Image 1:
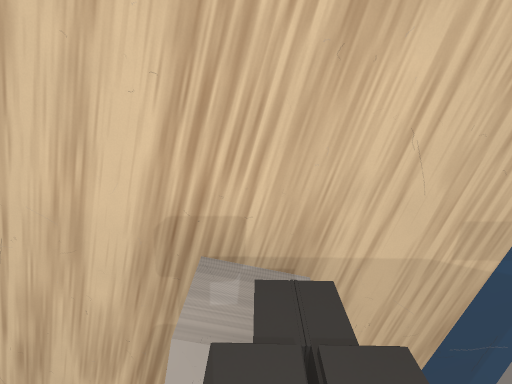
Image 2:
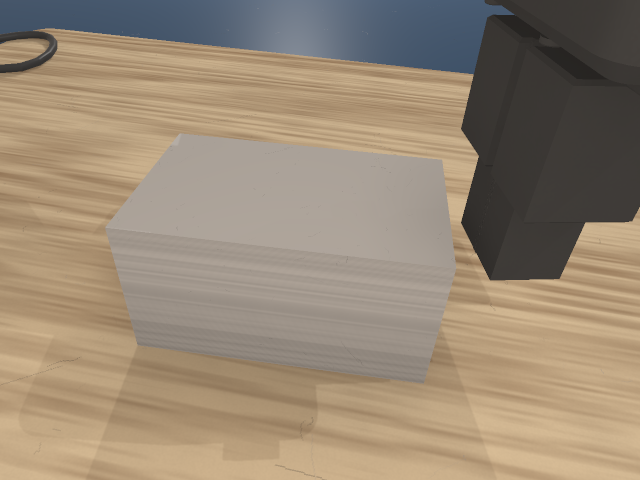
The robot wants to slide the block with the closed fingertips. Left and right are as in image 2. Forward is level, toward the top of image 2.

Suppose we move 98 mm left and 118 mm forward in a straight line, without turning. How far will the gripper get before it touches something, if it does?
About 9 mm
